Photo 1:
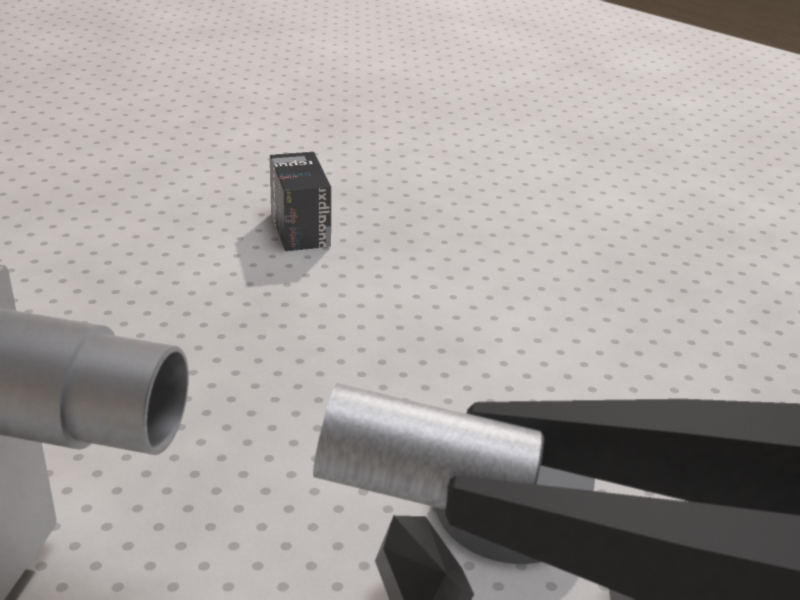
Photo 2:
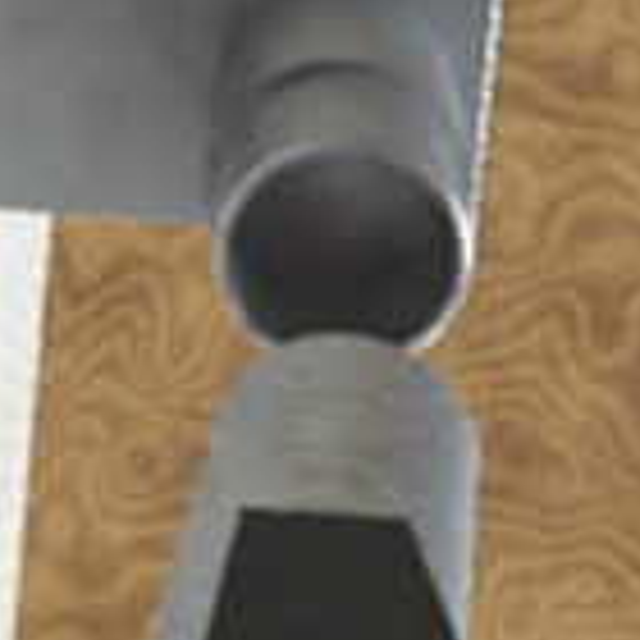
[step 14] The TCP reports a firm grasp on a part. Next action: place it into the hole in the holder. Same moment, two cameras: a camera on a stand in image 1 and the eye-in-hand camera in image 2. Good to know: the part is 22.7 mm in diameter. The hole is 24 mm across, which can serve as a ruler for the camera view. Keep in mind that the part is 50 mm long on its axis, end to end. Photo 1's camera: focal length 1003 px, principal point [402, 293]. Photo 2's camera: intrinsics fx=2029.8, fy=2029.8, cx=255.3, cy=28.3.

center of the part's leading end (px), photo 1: [325, 430]
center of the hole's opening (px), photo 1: [168, 400]
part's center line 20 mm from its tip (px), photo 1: [408, 450]
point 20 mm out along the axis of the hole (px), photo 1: [247, 414]
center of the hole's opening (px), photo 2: [342, 259]
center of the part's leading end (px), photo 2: [344, 453]
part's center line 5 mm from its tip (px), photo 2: [338, 484]
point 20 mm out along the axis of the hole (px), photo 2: [347, 347]
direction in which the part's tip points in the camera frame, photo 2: [0.14, -0.33, 0.93]
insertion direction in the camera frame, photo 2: [0.02, -0.31, 0.95]
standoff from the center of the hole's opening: 39.3 mm
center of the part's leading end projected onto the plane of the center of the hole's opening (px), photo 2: [334, 261]
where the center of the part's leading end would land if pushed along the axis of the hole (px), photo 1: [168, 402]
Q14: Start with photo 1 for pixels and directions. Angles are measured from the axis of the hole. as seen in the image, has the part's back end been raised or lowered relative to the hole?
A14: it's been lowered.
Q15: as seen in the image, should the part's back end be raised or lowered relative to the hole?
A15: it should be raised.
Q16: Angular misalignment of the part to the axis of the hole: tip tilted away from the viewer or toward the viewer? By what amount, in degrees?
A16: 6° toward
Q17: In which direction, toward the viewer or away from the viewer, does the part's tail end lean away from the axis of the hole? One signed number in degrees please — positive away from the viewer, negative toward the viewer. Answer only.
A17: 6
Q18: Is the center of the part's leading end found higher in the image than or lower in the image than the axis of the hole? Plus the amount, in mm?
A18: 0.4 mm lower
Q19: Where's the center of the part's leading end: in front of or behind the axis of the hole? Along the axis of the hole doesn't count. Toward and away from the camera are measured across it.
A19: behind
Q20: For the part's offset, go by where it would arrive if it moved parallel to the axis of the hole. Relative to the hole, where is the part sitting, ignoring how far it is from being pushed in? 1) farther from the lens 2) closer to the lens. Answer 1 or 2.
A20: 1
